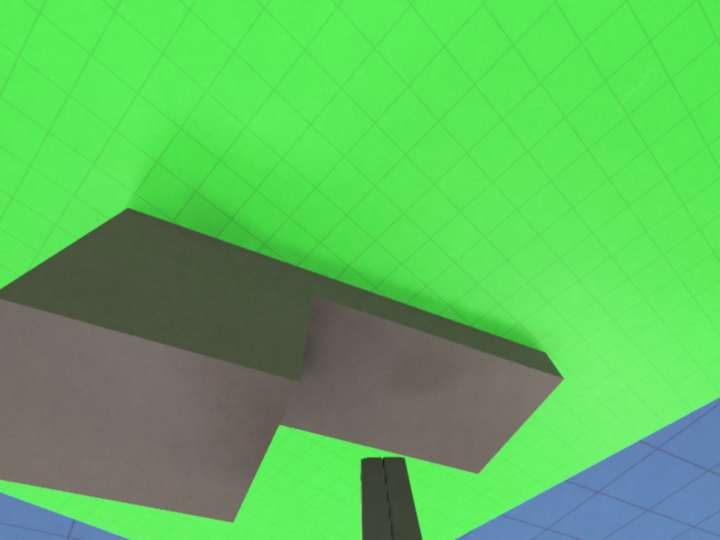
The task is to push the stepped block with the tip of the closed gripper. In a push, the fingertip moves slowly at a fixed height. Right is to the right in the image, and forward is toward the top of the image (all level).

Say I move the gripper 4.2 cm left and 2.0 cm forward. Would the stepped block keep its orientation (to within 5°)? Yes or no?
Yes

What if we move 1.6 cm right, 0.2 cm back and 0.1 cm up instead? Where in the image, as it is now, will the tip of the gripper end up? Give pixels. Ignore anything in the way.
(434, 472)

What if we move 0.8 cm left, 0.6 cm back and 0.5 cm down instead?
(354, 463)

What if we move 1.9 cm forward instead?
(383, 423)

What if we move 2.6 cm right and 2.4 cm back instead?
(455, 506)
